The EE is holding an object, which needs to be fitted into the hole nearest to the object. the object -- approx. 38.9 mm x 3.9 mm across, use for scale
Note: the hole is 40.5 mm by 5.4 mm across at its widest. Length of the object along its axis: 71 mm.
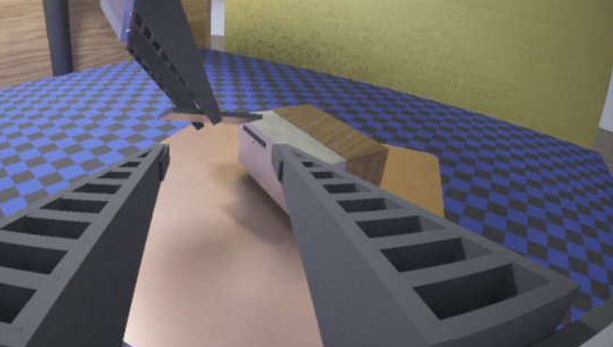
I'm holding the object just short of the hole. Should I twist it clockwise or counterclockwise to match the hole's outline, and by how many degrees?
Clockwise, 27 degrees.
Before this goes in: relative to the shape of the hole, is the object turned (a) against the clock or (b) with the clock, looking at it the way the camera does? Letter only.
a
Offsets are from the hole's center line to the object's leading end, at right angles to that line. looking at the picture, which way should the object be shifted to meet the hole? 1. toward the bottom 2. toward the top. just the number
1
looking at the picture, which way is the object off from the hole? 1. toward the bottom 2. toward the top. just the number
2
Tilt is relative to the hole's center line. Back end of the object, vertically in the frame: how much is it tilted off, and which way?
10°, up
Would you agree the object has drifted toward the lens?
Yes
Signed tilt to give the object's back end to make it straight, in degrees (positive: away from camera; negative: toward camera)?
+4°
